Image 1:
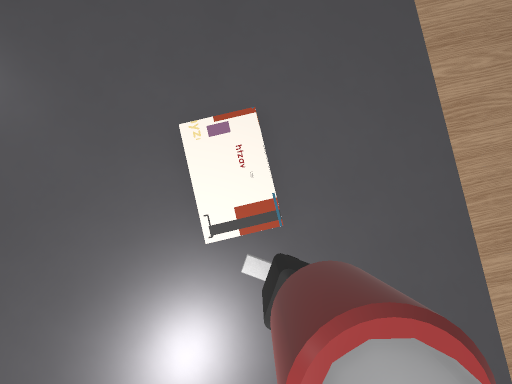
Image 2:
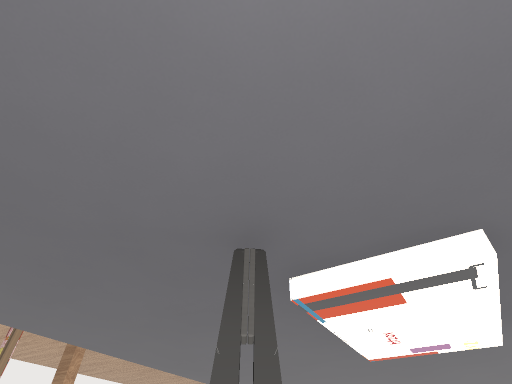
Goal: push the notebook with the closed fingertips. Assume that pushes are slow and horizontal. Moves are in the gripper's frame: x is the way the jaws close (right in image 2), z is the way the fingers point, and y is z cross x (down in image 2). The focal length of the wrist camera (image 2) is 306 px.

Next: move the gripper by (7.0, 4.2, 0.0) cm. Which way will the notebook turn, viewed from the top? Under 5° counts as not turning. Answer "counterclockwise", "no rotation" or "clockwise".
no rotation
